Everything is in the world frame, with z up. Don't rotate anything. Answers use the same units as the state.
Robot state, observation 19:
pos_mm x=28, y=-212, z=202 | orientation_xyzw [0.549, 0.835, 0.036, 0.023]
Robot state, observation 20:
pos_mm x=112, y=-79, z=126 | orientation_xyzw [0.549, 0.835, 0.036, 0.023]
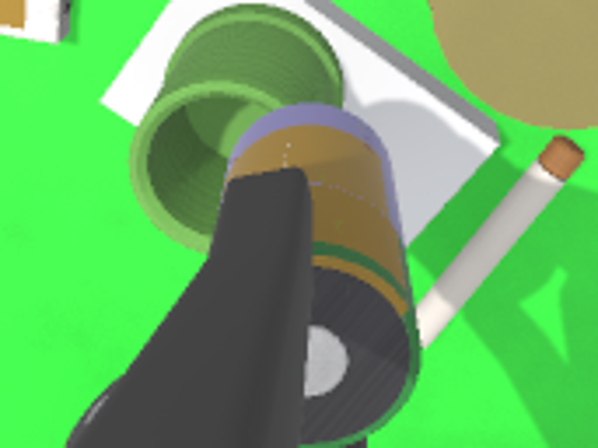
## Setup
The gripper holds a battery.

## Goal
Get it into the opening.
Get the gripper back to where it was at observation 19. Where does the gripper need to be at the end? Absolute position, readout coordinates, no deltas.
x=28, y=-212, z=202

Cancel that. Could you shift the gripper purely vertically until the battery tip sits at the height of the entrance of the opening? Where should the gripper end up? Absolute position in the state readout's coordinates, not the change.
x=112, y=-79, z=116
